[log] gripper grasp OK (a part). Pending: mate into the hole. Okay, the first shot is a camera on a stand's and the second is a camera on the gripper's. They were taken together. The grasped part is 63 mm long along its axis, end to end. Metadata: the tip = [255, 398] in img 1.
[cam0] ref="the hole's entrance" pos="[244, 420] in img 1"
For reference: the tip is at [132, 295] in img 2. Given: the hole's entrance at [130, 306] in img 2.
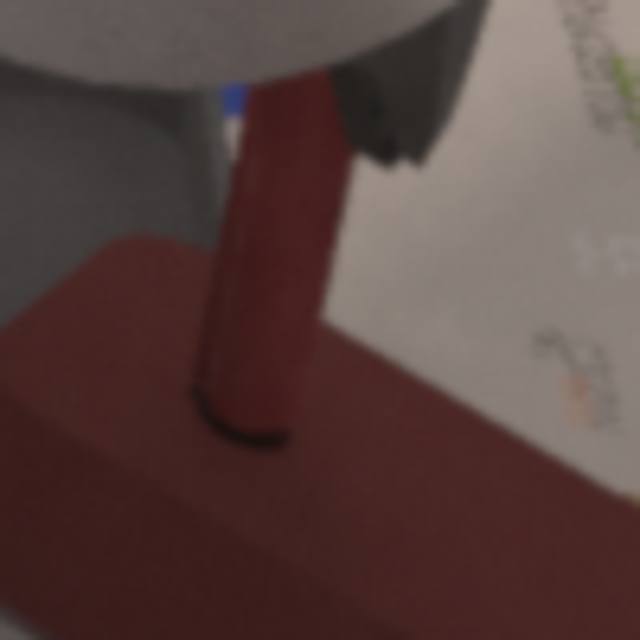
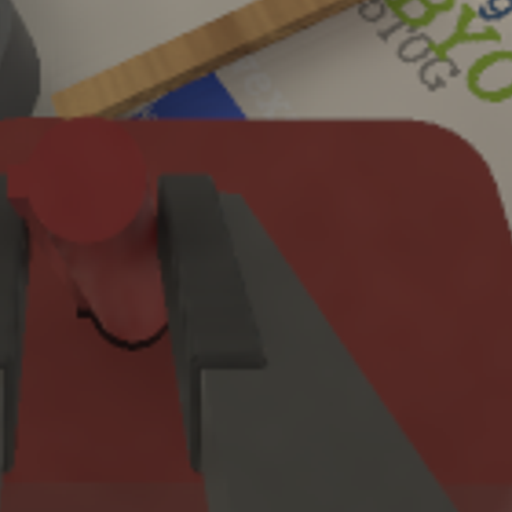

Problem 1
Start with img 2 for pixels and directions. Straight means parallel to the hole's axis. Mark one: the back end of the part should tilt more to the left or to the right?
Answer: right
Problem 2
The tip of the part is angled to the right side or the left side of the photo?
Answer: It is angled to the right side.
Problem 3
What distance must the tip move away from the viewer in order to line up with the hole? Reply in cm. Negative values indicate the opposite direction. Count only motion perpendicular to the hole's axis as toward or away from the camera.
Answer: 0.00
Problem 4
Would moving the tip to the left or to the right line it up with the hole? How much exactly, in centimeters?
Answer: Left, 0.01 cm
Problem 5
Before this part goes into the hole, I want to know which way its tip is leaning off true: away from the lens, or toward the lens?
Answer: Away from the lens
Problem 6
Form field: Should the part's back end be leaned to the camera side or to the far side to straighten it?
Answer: The back end should be leaned 17° to the far side.
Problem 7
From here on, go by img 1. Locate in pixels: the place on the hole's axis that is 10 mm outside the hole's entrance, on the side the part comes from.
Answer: [278, 344]
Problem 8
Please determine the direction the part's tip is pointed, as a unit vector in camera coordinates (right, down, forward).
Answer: [-0.14, 0.63, 0.77]
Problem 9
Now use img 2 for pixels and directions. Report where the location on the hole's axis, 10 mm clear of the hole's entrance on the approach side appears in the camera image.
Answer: [133, 270]
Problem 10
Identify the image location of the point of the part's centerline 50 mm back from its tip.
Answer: [98, 210]
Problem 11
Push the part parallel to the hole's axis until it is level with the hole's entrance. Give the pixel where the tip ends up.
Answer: [131, 306]
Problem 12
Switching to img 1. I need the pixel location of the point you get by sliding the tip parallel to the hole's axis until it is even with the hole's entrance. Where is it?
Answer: [245, 420]
